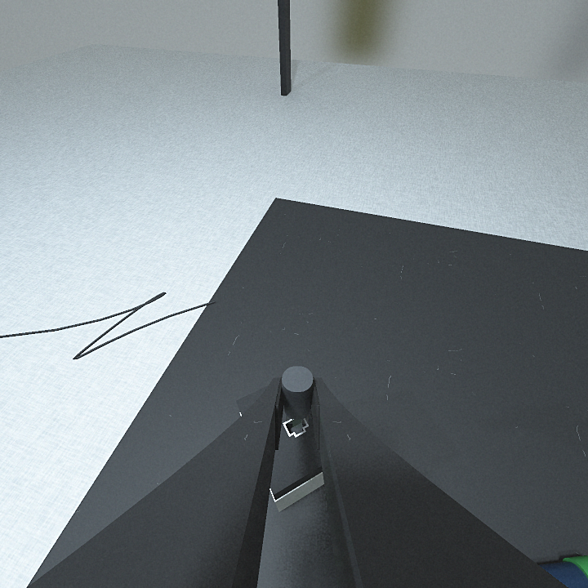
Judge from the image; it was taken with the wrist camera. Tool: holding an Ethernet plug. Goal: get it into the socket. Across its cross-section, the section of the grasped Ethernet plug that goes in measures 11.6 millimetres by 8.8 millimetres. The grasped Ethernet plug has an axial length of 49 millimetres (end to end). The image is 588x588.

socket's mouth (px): (295, 424)
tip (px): (297, 417)
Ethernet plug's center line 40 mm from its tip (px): (297, 387)
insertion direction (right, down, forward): [0.00, 0.65, 0.76]
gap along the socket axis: 37 mm
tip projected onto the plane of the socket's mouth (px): (297, 437)
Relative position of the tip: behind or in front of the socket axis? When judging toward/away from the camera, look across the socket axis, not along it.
in front
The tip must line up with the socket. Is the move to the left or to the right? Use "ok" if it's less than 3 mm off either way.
ok
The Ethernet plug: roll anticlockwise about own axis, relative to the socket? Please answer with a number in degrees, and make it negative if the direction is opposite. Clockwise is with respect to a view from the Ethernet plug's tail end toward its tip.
-28
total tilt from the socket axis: 0°
